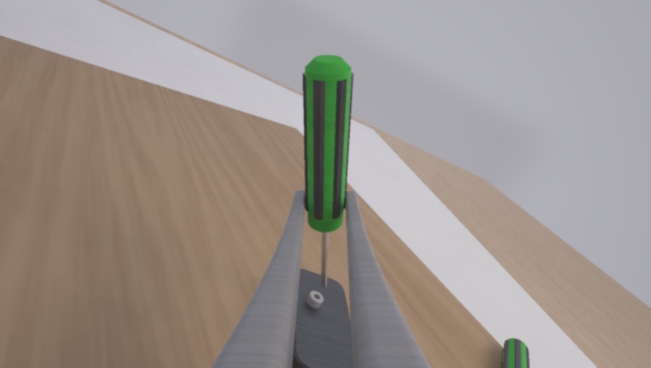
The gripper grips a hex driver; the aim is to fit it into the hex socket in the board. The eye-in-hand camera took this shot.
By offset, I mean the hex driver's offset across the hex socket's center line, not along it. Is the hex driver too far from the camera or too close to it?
Too close to the camera, by 4.8 mm.
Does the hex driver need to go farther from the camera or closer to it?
Farther from the camera, by 4.8 mm.
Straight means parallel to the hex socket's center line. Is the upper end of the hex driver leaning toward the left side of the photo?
Yes
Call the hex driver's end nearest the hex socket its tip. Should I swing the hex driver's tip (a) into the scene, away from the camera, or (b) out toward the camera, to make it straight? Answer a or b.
b
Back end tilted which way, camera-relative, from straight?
Toward the camera.
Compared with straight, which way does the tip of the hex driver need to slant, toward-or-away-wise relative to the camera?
Toward the camera
